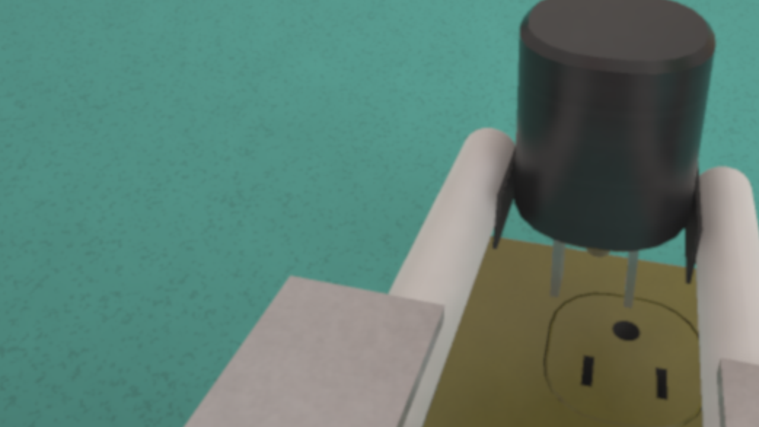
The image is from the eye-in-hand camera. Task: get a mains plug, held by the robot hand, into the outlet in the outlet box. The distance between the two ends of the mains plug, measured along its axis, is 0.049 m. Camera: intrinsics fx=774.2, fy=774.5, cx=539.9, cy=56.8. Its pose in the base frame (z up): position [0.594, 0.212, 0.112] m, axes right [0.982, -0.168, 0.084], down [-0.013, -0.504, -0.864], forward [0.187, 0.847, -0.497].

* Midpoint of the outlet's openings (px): (625, 354)
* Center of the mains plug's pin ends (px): (595, 271)
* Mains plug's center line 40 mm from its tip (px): (613, 75)
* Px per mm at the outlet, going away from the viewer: 4.2
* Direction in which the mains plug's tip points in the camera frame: [-0.04, 0.90, 0.43]
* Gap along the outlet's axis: 10.5 mm
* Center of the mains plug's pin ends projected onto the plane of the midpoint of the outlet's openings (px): (588, 316)
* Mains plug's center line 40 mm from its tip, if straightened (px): (626, 73)
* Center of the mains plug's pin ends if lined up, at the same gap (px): (634, 308)
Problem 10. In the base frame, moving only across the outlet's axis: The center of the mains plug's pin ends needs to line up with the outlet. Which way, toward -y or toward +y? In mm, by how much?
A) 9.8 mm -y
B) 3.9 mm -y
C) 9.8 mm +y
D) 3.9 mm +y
A
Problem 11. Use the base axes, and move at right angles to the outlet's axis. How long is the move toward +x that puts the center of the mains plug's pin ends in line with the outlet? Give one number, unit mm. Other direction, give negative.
4.5
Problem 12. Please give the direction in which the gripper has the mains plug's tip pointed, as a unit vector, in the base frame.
[0.03, -0.08, -1.00]
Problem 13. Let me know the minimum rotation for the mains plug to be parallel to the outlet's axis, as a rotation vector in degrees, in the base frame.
[-1, 3, 0]
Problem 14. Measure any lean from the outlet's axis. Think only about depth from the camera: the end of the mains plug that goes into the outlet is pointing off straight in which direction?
Away from the camera
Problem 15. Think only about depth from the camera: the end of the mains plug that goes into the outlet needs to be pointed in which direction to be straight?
Toward the camera
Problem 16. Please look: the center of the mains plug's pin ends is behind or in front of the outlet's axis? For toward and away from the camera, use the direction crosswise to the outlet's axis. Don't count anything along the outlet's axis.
Behind
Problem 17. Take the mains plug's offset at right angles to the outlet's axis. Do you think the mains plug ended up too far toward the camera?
No
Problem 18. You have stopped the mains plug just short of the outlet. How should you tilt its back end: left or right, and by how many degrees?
Right, 3°
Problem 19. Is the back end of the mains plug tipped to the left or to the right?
left
